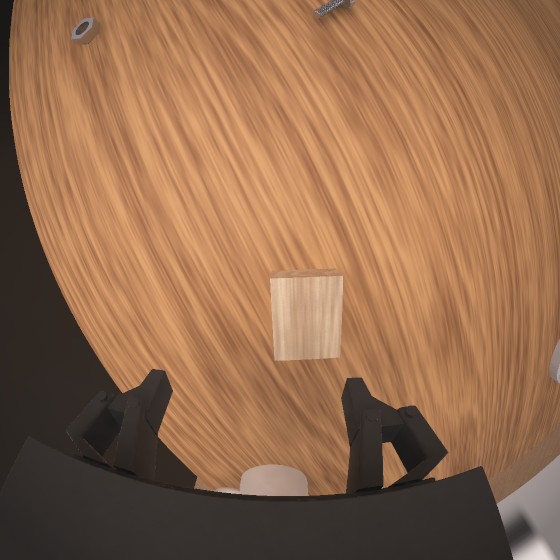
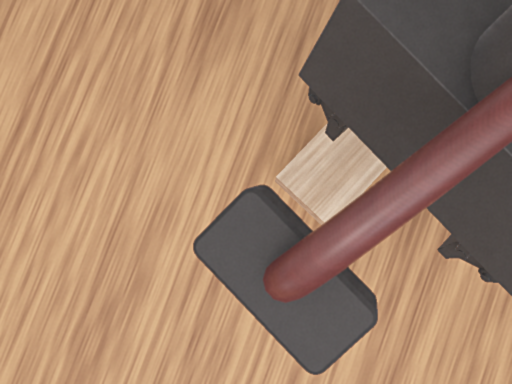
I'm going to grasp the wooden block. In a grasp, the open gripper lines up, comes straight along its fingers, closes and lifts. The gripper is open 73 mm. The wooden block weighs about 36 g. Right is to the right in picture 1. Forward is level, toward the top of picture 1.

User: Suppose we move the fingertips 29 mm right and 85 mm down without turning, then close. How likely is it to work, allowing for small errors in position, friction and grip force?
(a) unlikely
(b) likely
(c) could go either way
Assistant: b

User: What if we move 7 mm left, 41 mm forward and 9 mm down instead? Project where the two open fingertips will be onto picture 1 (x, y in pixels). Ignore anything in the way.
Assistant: [148, 282] and [331, 286]

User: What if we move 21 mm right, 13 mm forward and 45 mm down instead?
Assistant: [233, 315] and [366, 317]

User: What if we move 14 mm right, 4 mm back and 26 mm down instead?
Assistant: [214, 362] and [359, 364]

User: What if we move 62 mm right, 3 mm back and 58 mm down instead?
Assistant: [305, 333] and [414, 331]
